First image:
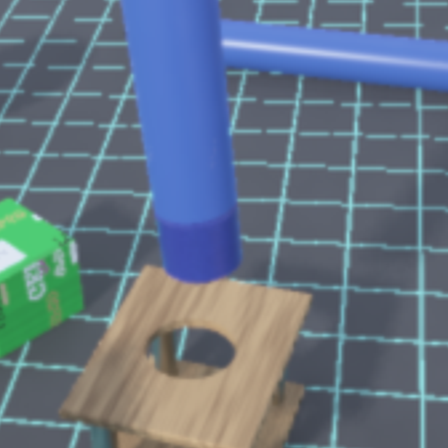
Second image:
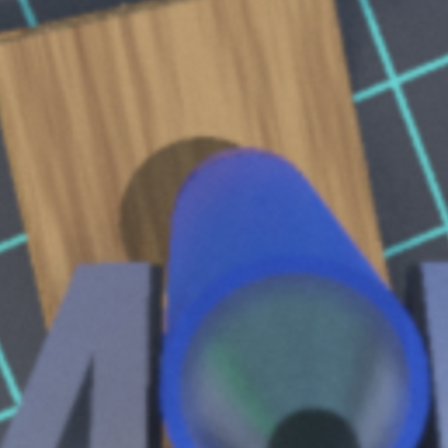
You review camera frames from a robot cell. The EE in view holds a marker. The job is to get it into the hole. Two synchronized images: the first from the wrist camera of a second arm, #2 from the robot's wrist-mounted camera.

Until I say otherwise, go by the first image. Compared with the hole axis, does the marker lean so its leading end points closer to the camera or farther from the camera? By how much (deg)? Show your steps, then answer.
If it were straight, the marker would be seen about 53° from end-on
It's seen about 57° from end-on
Its rear end leans 57 - 53 = 4° farther from the camera, so its leading end points closer to the camera
So: closer, 4 deg
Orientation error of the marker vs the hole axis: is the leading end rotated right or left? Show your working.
Leading end at (203, 264)
30 mm back along its center line: (181, 97)
If it were straight, that would be at (200, 101)
The difference has a component of 18.5 px left
At about 6.7 px/mm, that's 18.5 / 6.7 = 2.8 mm
Its rear end leans asin(2.8 / 30) = 5° that way, so its leading end points right
So: right
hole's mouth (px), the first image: (190, 348)
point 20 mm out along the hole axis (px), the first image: (188, 259)
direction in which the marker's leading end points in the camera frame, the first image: [0.15, 0.72, 0.67]
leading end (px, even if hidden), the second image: (245, 220)
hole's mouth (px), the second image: (202, 221)
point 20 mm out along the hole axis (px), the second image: (228, 241)
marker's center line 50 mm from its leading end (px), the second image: (263, 280)
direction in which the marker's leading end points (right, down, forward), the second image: [0.02, -0.16, 0.99]
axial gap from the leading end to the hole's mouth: 18.4 mm
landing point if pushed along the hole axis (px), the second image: (220, 203)
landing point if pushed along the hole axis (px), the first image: (204, 345)
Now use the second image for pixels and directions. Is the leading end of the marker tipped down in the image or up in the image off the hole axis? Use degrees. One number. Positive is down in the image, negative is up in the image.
1
